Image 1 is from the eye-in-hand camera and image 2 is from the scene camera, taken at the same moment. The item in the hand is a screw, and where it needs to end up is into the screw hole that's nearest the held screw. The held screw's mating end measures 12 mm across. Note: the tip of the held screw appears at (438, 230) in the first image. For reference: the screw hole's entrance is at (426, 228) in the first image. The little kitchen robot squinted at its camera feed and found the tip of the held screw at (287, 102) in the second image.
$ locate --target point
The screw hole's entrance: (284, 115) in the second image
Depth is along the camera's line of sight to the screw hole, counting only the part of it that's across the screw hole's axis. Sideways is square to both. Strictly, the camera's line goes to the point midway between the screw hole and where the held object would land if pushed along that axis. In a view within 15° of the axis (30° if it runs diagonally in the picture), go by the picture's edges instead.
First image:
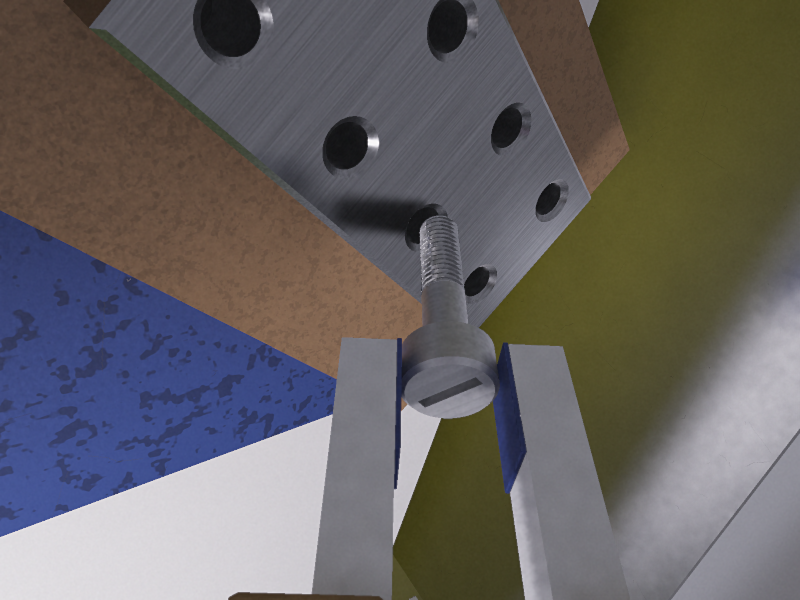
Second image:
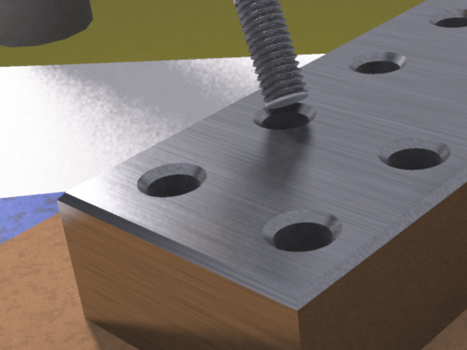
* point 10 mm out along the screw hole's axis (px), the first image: (446, 242)
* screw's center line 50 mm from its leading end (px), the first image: (447, 356)
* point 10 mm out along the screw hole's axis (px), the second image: (281, 79)
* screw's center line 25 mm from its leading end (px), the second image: (259, 9)
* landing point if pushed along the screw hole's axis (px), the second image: (289, 117)
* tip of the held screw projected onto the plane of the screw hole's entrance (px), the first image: (430, 224)

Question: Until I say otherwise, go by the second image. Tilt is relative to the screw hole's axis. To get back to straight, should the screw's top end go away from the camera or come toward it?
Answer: Toward

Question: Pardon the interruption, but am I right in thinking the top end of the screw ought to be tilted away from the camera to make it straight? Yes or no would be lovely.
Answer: No

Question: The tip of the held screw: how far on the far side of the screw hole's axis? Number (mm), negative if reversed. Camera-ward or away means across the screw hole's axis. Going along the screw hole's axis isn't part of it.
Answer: -1.3

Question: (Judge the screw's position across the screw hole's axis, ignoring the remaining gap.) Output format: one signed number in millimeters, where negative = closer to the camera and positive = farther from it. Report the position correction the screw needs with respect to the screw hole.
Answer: 1.3

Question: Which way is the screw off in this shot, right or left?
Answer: It's off to the right.

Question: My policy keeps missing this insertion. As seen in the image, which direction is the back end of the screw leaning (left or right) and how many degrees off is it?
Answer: Left, 11 degrees

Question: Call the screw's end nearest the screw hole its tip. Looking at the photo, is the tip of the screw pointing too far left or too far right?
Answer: It's pointing too far right.

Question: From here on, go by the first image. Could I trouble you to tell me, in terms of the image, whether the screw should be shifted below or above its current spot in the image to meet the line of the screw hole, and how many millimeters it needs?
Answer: Below, 1.7 mm

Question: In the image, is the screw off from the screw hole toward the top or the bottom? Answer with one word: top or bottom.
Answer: top

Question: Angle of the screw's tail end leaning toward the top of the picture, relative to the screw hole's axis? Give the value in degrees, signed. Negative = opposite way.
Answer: -28

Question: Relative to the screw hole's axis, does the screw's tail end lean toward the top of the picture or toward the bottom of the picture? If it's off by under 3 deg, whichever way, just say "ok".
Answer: down
